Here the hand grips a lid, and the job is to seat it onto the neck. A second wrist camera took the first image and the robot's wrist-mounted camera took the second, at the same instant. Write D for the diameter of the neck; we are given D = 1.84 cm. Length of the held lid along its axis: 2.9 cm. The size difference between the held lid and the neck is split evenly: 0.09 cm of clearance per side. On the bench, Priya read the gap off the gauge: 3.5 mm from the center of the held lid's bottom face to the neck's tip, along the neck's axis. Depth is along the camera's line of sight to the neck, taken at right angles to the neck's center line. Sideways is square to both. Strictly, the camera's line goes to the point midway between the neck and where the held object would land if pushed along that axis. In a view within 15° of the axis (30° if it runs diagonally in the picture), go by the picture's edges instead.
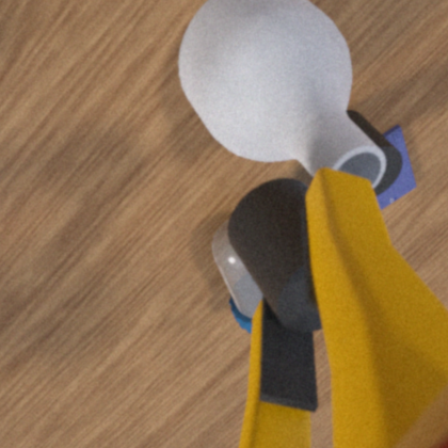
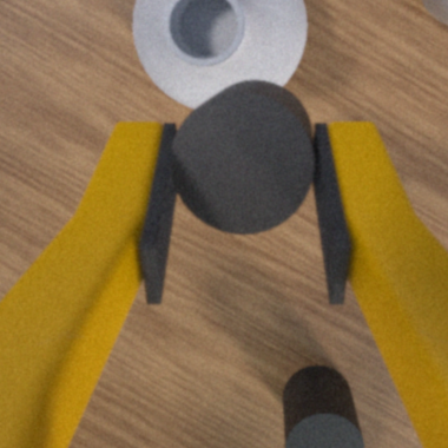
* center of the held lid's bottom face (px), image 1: (271, 219)
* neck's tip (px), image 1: (356, 176)
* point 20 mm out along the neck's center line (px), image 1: (397, 222)
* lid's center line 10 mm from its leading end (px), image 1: (289, 242)
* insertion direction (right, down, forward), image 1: [-0.39, -0.66, 0.64]
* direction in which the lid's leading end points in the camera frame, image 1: [-0.41, -0.61, 0.68]
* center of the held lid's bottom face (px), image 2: (255, 136)
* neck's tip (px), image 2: (203, 24)
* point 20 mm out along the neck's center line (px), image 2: (193, 23)
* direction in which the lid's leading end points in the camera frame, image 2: [0.10, -0.11, 0.99]
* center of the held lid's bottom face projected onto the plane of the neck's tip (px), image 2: (255, 134)
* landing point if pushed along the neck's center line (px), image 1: (266, 211)
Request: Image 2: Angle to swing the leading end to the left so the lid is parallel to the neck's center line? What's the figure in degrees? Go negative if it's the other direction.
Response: 4
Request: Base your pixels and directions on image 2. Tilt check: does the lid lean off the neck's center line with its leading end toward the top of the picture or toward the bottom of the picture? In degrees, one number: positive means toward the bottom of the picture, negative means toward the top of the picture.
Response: 0
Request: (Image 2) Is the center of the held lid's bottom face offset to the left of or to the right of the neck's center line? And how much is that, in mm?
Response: 11.5 mm right
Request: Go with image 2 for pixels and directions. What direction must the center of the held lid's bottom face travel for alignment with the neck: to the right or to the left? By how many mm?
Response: 11.5 mm left
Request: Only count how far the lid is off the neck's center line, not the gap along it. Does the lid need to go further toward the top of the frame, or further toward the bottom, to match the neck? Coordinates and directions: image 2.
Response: Further toward the top
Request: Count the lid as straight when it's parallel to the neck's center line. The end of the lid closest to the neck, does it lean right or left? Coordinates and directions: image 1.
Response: It leans left.
